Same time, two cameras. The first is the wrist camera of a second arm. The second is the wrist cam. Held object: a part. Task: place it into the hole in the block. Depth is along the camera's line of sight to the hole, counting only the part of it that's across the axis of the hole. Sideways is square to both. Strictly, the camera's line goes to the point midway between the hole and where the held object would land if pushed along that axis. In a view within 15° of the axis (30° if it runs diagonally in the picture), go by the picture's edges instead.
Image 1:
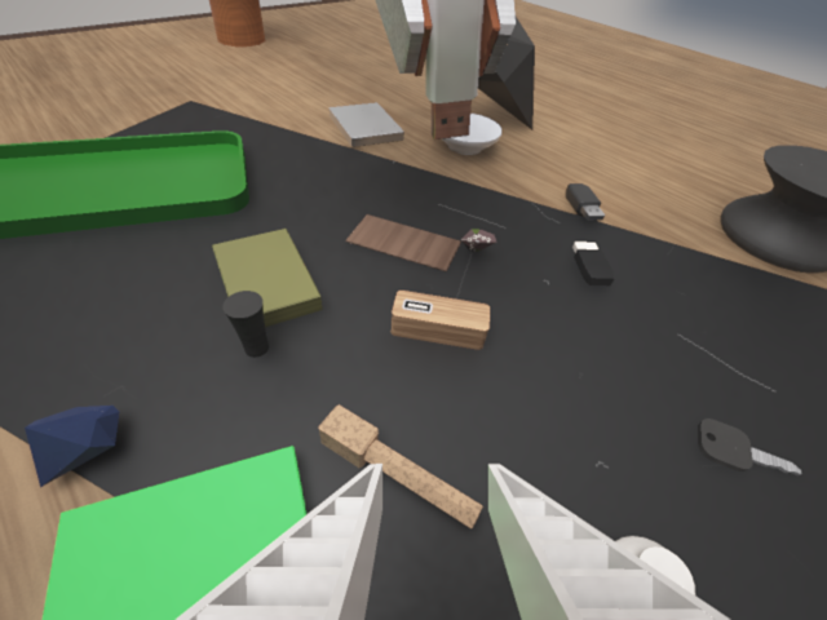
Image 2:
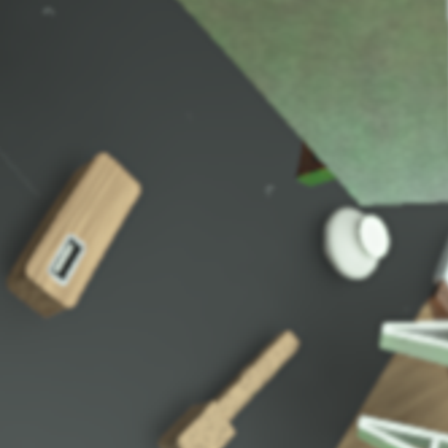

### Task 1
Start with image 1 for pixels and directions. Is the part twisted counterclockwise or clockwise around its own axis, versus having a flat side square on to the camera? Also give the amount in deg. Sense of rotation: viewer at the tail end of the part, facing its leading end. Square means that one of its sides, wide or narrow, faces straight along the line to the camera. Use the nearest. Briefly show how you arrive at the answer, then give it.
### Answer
Across its leading end, its midline runs from (432, 137) to (467, 133)
Square to the camera, that would run from (431, 135) to (468, 135)
So it's rolled about 16° counterclockwise
=> 16° counterclockwise
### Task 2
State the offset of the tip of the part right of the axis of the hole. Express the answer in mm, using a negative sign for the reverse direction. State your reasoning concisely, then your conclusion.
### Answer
Leading end at (450, 135), hole at (417, 306)
Gap along the axis ≈ 89.6 mm
Pushed straight in, it lands at (425, 317)
Its miss has a component of 8.9 px right
Scale that way ≈ 2.05 px/mm
Offset = 8.9 / 2.05 = 4.3 mm
=> 4.3
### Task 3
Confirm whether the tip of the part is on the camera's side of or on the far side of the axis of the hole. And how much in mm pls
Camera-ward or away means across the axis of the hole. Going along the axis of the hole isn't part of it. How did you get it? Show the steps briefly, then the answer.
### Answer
Image 1: leading end at (450, 135), hole at (417, 306)
Image 2: leading end at (307, 156), hole at (66, 259)
Let g be the gap along the axis, d the offset away from image 1's camera, and s the offset to the right in image 1
s ≈ 4.4 mm
In image 1 it looks 57.3 mm out along the axis: 0.69 g + 0.72 d - 0.01 s = 57.3
In image 2 it looks 52.7 mm out along the axis: 0.52 g - 0.43 d + 0.74 s = 52.7
Solving: g = 89.8 mm, d = -6.4 mm
=> 6.4 mm to the camera's side
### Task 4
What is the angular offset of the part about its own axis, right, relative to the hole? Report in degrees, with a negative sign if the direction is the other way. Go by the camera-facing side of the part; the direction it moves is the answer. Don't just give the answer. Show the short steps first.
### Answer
Across its leading end, its midline runs from (432, 137) to (467, 133)
Matched to the hole, that would run from (432, 134) to (468, 135)
So it's rolled about 21° right
=> 21
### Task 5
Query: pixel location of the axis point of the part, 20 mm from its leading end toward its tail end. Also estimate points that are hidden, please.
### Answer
(452, 68)
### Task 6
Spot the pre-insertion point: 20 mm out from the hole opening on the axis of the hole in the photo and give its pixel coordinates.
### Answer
(421, 276)
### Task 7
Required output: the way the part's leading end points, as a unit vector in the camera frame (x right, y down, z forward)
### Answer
[0.03, 0.69, 0.72]
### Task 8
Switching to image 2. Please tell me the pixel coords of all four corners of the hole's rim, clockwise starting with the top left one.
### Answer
(70, 236), (83, 247), (63, 282), (50, 271)
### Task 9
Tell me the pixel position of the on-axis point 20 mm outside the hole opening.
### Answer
(101, 239)
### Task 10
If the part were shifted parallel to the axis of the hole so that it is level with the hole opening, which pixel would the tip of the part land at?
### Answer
(91, 260)
